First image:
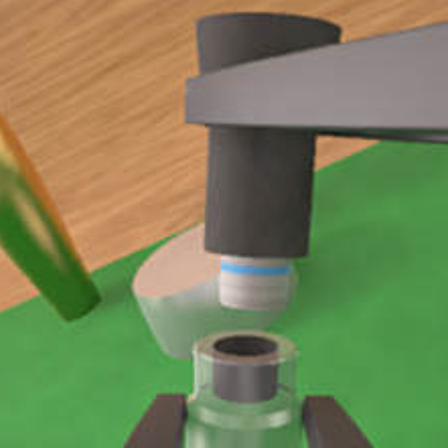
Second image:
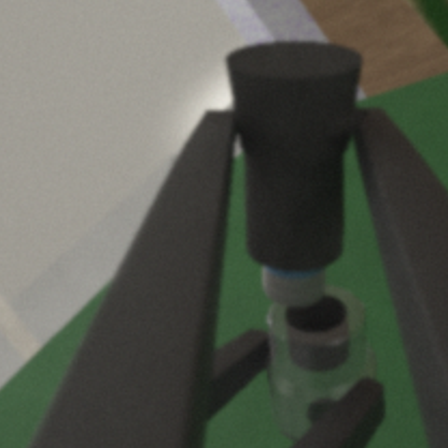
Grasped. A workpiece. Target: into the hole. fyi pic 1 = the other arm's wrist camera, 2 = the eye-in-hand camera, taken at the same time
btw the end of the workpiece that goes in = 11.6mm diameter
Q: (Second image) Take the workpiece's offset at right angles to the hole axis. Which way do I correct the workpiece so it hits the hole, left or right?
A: right
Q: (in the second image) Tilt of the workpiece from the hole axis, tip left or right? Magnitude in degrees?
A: Left, 5°
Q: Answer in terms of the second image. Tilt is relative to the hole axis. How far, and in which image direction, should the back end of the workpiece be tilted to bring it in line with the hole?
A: 5° to the left
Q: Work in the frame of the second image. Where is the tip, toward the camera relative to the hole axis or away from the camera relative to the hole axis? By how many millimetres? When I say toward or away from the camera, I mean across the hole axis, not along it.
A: Toward, 5.7 mm
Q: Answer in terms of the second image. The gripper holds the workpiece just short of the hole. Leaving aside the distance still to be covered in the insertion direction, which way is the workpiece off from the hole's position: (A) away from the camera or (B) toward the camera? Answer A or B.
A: B
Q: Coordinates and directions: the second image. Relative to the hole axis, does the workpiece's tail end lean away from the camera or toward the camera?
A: Away
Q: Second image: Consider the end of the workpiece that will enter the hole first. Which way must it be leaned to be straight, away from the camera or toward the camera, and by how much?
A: Away from the camera, 3°
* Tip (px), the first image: (253, 303)
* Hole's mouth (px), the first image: (245, 345)
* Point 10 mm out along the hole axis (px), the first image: (246, 292)
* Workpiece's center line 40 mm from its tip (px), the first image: (266, 58)
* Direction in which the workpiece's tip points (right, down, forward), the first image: [-0.05, 0.98, 0.20]
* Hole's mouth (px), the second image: (316, 312)
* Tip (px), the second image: (294, 289)
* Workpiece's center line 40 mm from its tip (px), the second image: (293, 82)
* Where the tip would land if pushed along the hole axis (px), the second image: (299, 333)
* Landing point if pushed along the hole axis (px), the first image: (252, 358)
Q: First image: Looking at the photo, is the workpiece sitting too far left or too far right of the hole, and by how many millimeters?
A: Too far right, 1.1 mm
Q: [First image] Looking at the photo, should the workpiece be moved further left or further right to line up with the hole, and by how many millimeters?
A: Further left, 1.1 mm
